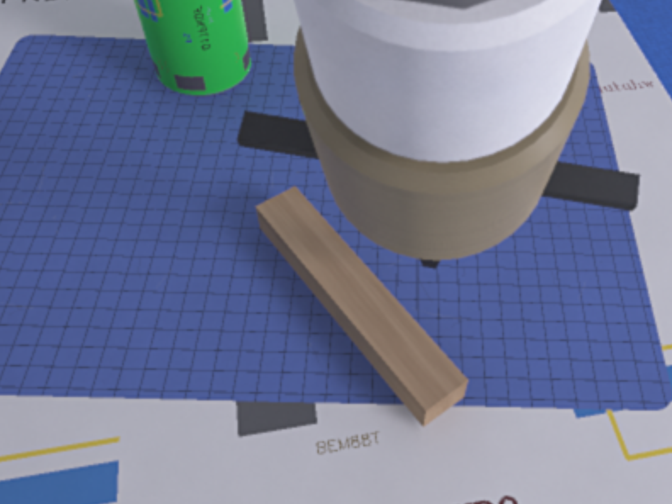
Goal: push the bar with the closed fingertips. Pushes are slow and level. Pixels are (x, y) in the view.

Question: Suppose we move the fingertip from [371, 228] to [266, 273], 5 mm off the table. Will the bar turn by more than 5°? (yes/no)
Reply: yes
